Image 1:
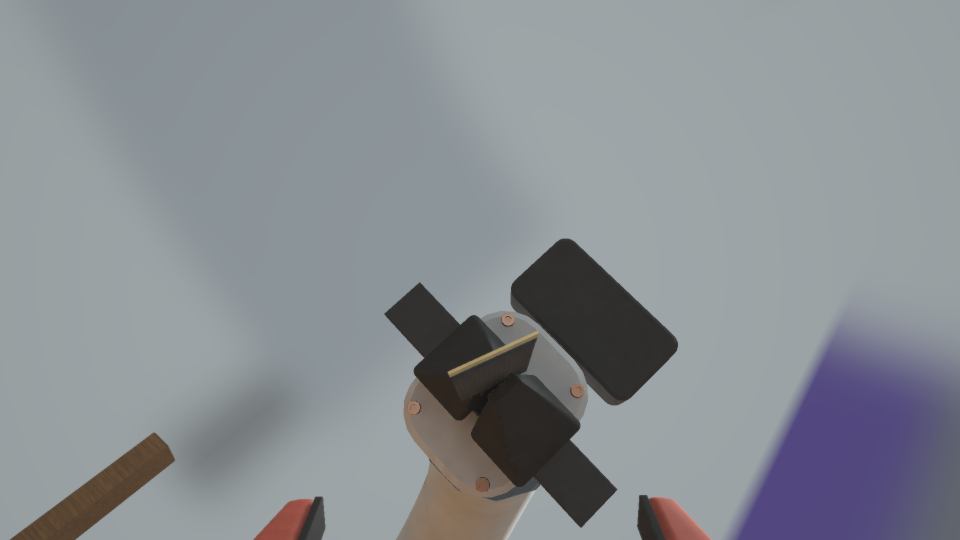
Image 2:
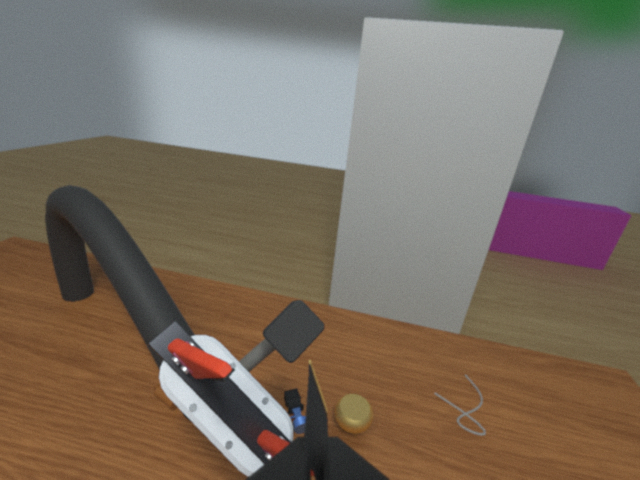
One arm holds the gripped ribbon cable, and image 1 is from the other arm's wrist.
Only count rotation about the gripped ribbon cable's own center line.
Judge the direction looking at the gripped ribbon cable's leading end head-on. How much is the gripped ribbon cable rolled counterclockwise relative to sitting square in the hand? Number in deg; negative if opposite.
-18.7
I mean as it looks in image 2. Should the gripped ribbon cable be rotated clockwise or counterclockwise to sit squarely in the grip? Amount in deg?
18.7 degrees clockwise
